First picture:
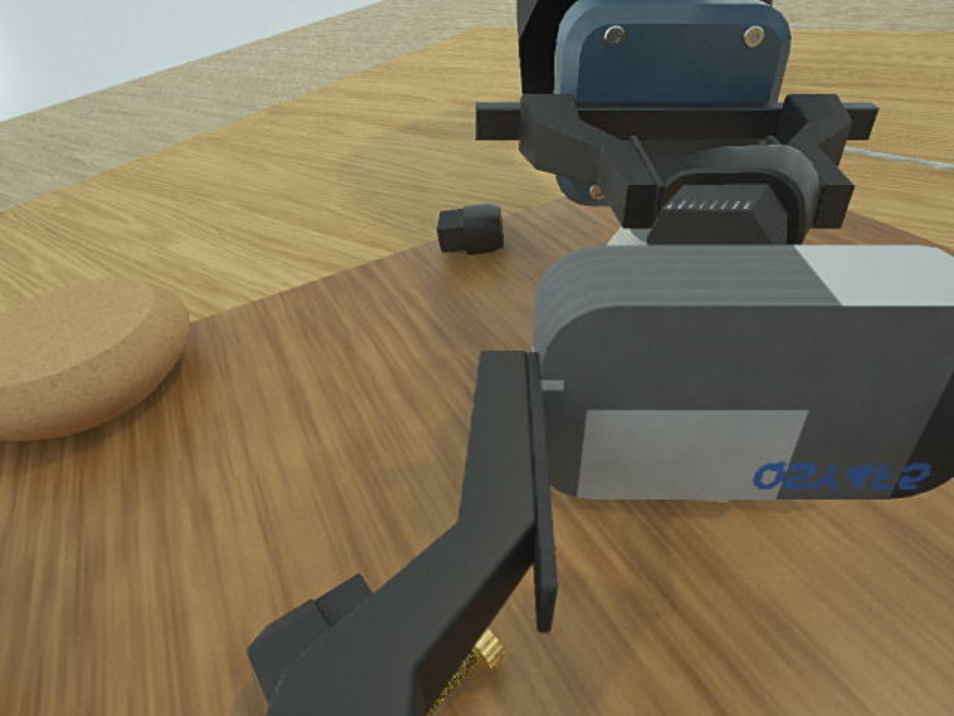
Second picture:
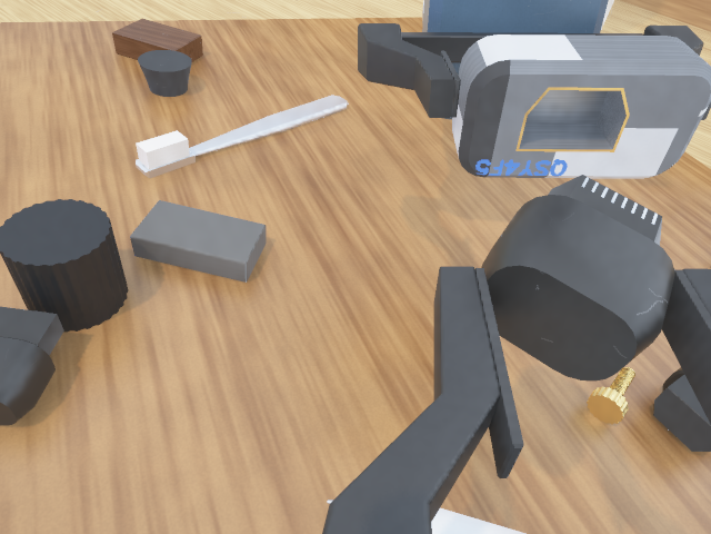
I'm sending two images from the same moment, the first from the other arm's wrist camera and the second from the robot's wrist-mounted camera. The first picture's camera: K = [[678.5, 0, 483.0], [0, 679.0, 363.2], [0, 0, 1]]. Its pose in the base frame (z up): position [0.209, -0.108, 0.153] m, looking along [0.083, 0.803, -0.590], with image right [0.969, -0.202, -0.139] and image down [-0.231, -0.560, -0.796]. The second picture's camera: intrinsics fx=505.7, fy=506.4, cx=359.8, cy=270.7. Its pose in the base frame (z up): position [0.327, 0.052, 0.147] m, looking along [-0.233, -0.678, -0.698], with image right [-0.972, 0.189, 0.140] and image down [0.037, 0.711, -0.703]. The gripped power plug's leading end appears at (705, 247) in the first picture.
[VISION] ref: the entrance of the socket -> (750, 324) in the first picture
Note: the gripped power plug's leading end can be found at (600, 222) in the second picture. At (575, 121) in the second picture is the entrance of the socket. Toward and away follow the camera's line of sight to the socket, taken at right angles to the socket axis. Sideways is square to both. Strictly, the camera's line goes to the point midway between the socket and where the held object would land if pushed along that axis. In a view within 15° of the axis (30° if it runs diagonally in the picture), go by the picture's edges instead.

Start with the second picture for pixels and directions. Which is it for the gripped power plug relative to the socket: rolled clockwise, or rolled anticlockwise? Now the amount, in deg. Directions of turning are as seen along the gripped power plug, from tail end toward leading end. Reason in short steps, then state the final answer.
Across its leading end, its midline runs from (548, 193) to (654, 251)
Matched to the socket, that would run from (543, 203) to (661, 242)
So it's rolled about 13° clockwise
=> clockwise, 13°
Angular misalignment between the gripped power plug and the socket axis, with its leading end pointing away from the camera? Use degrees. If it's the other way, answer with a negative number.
+23
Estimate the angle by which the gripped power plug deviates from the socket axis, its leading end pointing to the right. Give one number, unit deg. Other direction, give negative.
+23
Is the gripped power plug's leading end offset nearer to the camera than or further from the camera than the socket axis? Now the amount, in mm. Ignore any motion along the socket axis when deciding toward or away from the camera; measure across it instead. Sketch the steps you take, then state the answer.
The second picture: leading end at (600, 222), socket at (575, 121)
The first picture: leading end at (705, 247), socket at (750, 324)
Let g be the gap along the axis, d the offset away from the second picture's camera, and s the offset to the right in the second picture
s ≈ -4.7 mm
In the second picture it looks 18.5 mm out along the axis: 0.57 g + 0.82 d + 0.03 s = 18.5
In the first picture it looks 15.3 mm out along the axis: 0.62 g - 0.22 d + 0.75 s = 15.3
Solving: g = 30.8 mm, d = 1.3 mm
=> further, 1.3 mm
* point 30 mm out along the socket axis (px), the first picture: (694, 228)
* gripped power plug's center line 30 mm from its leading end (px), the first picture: (751, 185)
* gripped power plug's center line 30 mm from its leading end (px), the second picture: (551, 324)
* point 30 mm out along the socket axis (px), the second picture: (622, 203)
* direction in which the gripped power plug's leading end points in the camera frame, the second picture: [0.54, -0.57, 0.62]
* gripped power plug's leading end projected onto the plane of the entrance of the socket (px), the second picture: (557, 136)
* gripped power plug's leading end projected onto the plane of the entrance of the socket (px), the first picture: (764, 348)
